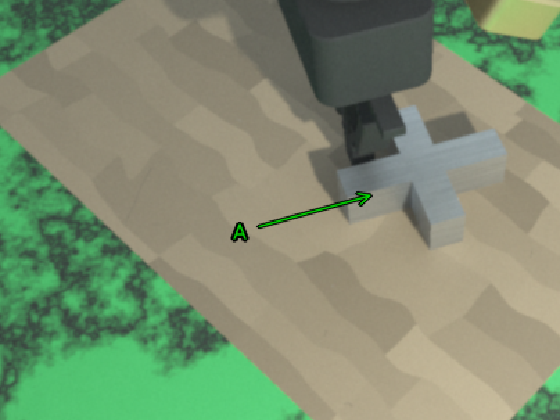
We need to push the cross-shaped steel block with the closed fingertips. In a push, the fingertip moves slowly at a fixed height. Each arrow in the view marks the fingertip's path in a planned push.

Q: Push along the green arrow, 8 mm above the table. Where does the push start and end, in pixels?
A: From (258, 226) to (369, 195)

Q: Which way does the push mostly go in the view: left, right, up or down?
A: right

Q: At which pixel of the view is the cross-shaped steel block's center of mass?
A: (422, 176)

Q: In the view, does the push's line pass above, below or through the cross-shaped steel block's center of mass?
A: Through it

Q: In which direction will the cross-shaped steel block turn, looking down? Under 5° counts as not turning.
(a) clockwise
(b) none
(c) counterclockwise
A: b
